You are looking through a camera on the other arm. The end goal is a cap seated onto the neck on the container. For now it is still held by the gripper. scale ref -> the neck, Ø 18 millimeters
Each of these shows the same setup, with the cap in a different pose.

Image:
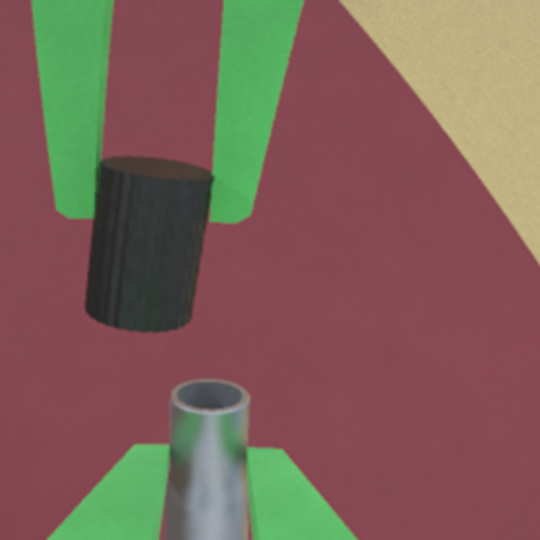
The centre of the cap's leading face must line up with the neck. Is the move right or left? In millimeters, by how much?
15.9 mm right
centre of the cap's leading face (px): [138, 311]
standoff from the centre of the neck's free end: 18.9 mm

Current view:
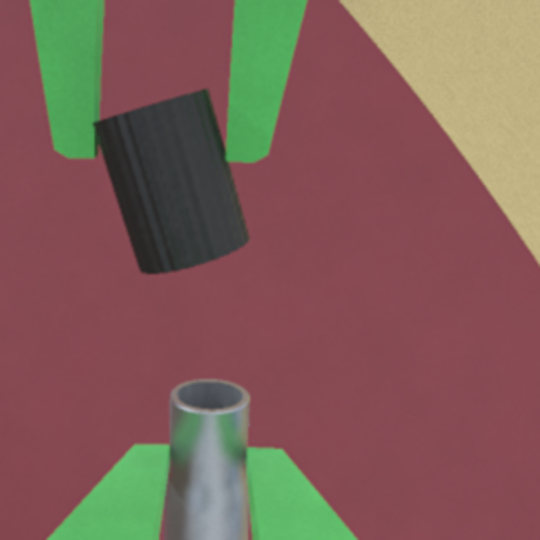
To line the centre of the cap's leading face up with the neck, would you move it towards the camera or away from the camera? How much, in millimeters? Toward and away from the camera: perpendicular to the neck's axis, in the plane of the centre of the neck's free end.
3.5 mm away
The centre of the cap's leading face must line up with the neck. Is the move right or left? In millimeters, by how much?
4.3 mm right
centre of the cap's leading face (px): [194, 253]
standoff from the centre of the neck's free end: 33.0 mm

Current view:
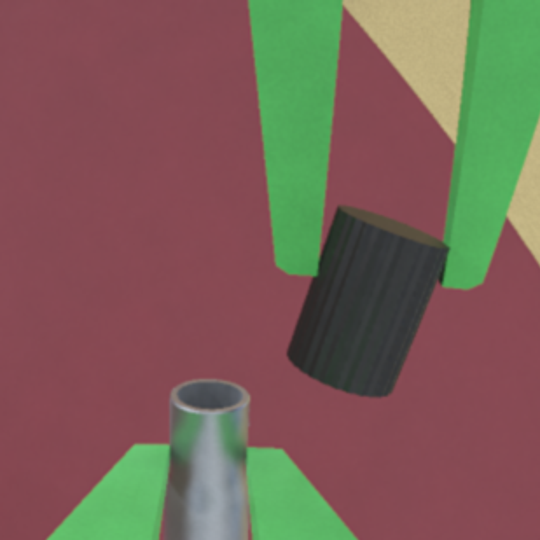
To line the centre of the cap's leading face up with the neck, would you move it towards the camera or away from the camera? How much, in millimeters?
10.1 mm away
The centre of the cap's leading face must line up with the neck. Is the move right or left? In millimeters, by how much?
27.1 mm left
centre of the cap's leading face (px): [340, 370]
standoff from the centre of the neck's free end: 12.3 mm

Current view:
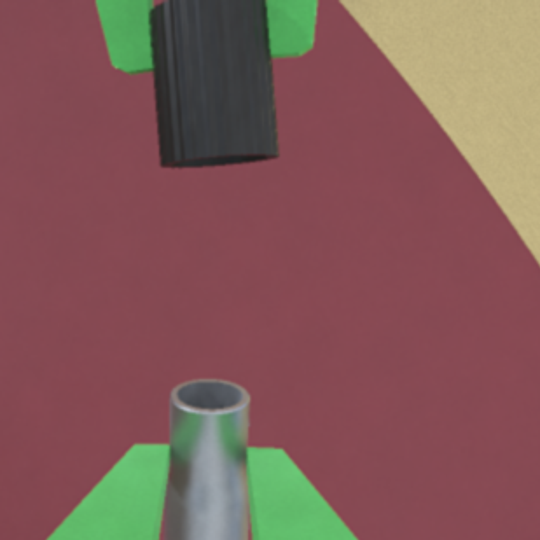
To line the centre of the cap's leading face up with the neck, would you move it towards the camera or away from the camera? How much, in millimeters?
3.5 mm away
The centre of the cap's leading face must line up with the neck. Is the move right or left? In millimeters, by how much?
0.1 mm right
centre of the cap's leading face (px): [219, 161]
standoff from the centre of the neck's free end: 52.0 mm
